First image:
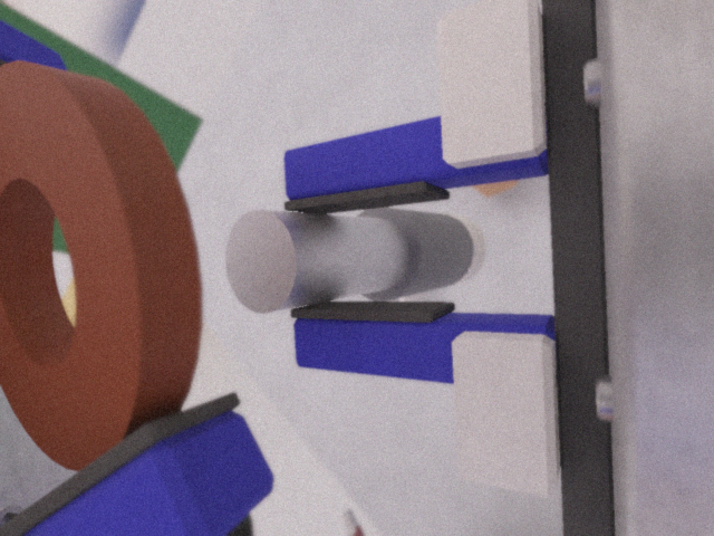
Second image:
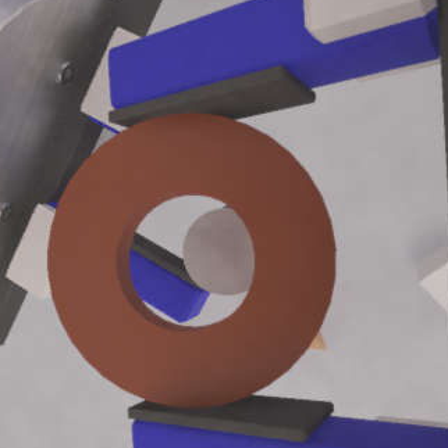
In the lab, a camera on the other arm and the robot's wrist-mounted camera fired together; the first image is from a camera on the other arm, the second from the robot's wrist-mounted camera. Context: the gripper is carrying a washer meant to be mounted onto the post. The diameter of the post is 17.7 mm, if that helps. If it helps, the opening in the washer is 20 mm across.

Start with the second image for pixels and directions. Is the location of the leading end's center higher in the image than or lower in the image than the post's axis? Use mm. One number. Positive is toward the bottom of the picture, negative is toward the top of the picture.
-0.3
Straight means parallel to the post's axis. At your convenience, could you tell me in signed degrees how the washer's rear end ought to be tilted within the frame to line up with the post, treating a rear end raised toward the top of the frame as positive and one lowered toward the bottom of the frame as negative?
-3.9°
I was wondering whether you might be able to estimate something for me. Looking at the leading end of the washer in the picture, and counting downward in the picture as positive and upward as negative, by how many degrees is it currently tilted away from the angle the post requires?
+3.9°
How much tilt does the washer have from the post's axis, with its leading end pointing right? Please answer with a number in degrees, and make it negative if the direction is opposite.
-0.3
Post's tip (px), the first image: (258, 261)
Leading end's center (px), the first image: (91, 269)
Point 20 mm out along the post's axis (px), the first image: (139, 269)
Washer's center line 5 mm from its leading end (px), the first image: (39, 275)
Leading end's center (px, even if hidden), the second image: (191, 261)
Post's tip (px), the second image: (225, 252)
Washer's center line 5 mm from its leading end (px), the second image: (184, 261)
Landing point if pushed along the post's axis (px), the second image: (218, 250)
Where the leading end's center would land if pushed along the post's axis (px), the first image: (263, 259)
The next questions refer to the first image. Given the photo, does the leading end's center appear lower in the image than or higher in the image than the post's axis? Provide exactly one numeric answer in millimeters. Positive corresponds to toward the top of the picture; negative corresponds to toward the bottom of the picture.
0.4
